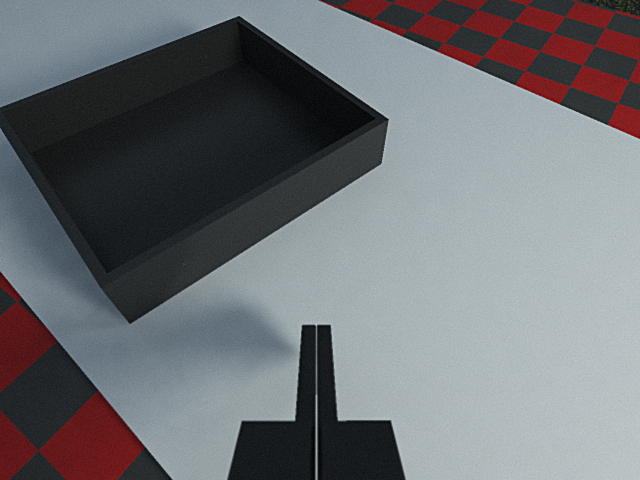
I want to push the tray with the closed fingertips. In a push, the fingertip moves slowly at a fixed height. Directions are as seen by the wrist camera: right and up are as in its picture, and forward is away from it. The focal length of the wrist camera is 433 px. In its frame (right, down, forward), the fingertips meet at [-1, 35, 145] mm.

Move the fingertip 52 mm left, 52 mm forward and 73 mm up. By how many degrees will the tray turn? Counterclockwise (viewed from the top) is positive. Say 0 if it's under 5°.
0
